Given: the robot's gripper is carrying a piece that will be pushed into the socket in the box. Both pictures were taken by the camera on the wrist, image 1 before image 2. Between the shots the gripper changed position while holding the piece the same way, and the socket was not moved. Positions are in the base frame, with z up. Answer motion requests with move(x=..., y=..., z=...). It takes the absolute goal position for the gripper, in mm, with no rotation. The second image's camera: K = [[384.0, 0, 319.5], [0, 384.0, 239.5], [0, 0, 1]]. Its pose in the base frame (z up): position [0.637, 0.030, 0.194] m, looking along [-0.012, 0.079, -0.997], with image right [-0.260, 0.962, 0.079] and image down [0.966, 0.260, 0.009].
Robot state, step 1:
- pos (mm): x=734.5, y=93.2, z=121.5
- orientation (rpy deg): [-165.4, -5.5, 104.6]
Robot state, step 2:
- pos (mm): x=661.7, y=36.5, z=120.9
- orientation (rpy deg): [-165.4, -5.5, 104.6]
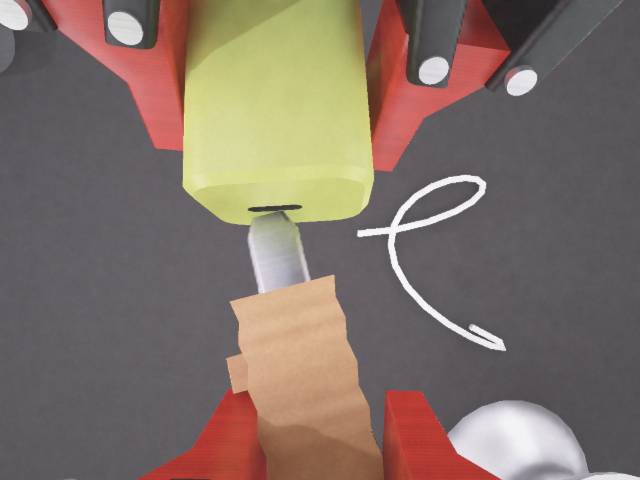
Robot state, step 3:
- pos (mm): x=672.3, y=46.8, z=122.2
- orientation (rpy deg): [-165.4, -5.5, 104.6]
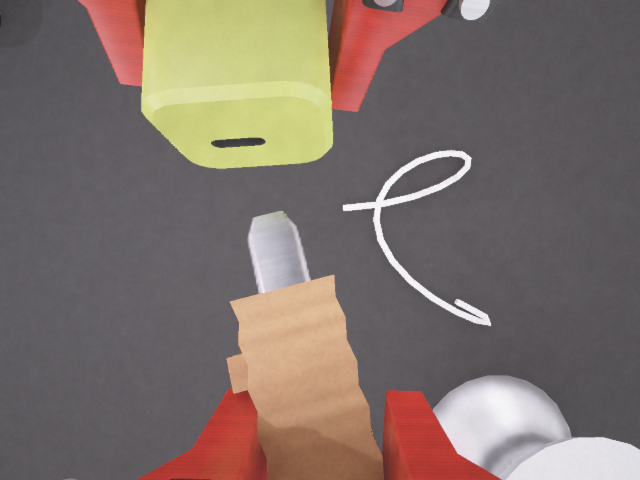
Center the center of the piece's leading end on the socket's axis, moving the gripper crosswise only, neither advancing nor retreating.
move(x=673.1, y=41.6, z=125.6)
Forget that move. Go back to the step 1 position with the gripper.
move(x=734.5, y=93.2, z=121.5)
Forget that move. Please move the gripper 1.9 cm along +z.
move(x=672.3, y=46.8, z=141.2)
